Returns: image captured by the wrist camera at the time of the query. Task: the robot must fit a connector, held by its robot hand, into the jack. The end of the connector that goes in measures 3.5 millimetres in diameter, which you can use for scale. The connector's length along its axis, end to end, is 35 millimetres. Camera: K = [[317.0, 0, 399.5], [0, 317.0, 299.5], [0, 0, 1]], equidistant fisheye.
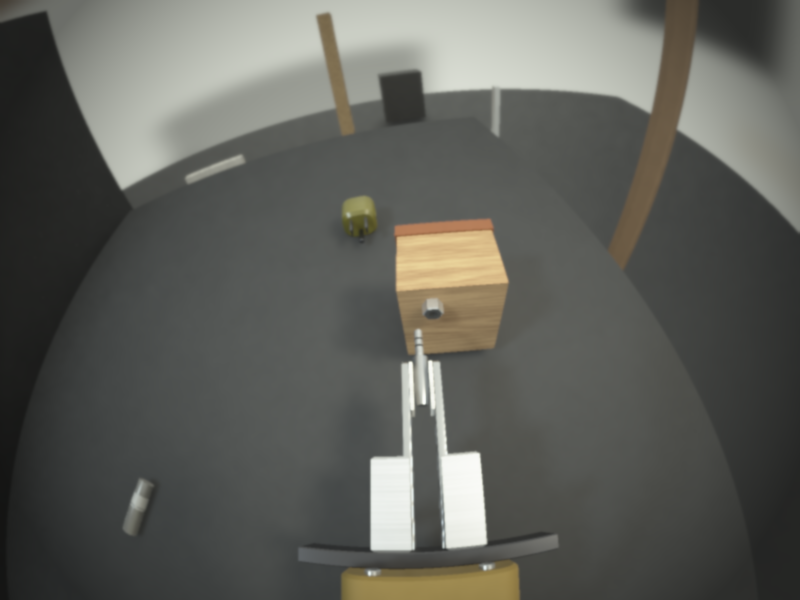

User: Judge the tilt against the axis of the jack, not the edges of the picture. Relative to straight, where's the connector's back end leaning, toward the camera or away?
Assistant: It's leaning away from the camera.
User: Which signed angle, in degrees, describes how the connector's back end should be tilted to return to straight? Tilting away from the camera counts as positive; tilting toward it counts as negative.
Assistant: -2.8°
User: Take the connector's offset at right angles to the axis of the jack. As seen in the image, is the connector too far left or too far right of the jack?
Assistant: Too far left
